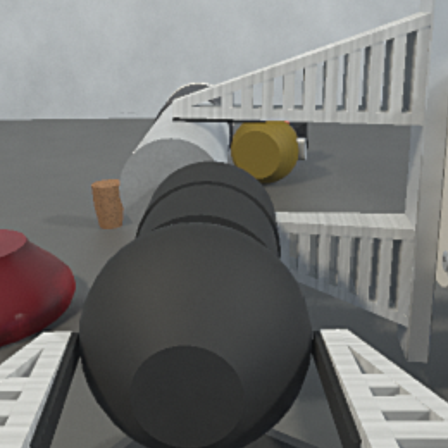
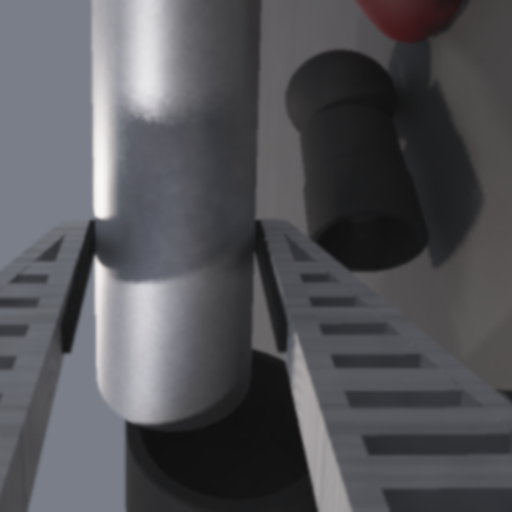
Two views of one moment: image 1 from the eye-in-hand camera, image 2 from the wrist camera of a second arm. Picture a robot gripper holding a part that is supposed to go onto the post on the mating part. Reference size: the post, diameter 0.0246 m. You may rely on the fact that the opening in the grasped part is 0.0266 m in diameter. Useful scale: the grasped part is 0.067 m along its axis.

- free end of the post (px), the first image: [171, 189]
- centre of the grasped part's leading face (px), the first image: [211, 223]
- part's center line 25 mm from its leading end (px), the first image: [205, 267]
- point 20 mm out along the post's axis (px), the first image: [160, 218]
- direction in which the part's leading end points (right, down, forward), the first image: [0.05, -0.21, 0.98]
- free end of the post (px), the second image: [174, 368]
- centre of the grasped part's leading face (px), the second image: [229, 414]
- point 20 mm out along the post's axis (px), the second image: [173, 477]
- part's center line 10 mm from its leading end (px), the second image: [228, 474]
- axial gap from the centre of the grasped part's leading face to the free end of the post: 0 mm
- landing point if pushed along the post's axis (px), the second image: [229, 413]
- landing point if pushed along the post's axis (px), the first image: [211, 223]

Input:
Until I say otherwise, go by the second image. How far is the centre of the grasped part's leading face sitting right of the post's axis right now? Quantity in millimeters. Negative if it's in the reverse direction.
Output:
9

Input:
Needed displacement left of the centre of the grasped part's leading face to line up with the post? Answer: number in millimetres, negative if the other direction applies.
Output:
9

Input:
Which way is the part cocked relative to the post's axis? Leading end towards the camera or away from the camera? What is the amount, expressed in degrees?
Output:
0°

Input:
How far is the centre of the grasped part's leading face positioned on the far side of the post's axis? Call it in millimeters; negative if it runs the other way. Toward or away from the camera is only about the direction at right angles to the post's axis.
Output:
-9

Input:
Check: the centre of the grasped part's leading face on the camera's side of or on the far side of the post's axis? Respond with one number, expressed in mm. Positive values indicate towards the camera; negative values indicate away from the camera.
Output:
9
